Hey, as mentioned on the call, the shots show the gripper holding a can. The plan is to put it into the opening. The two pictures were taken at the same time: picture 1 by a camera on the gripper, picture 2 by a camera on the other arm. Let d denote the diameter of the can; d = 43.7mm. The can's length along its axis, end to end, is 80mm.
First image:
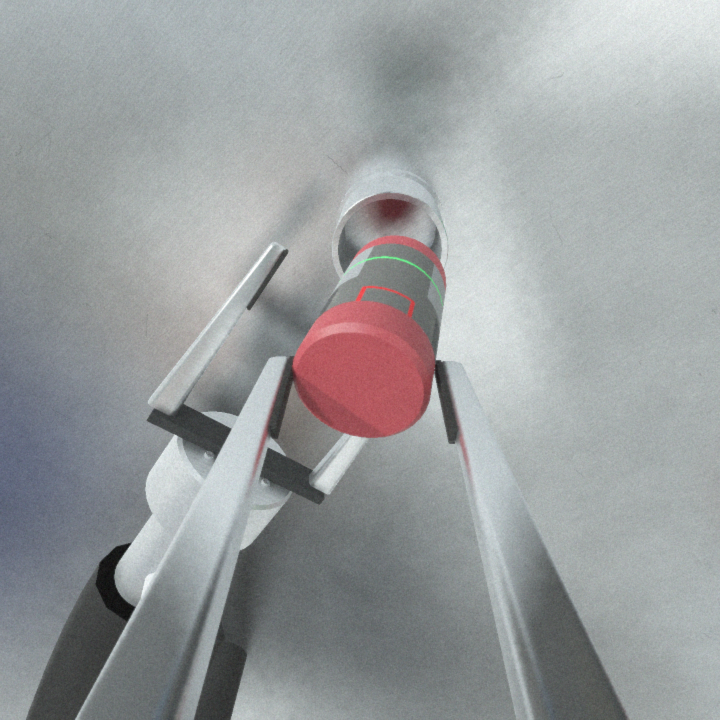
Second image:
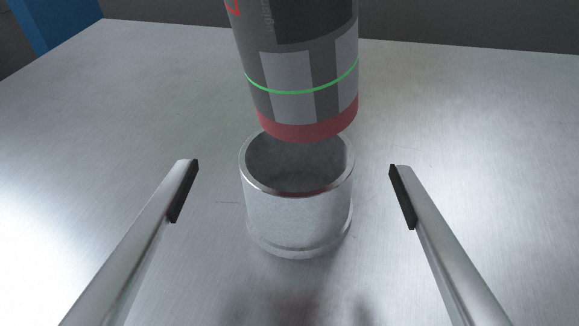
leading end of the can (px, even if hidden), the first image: (396, 282)
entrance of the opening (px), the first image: (389, 252)
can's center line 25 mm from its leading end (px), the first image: (387, 307)
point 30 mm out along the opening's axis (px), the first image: (389, 275)
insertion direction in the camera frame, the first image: [0.06, -0.54, 0.84]
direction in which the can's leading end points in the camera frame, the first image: [0.21, -0.54, 0.81]
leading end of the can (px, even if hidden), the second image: (307, 109)
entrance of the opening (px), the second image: (296, 153)
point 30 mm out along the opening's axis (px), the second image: (294, 102)
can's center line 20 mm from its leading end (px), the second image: (302, 71)
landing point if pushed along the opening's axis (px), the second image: (307, 155)
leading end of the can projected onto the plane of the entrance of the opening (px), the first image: (396, 260)
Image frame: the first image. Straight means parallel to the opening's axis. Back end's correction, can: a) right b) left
a
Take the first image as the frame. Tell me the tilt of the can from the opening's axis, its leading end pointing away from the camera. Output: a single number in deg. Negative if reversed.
-1
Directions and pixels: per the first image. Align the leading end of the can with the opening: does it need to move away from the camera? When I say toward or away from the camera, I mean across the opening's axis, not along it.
no
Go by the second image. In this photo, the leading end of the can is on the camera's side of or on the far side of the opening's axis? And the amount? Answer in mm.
1.2 mm to the camera's side
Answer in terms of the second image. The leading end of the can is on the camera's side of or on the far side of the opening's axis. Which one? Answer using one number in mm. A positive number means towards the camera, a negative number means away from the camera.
1.2
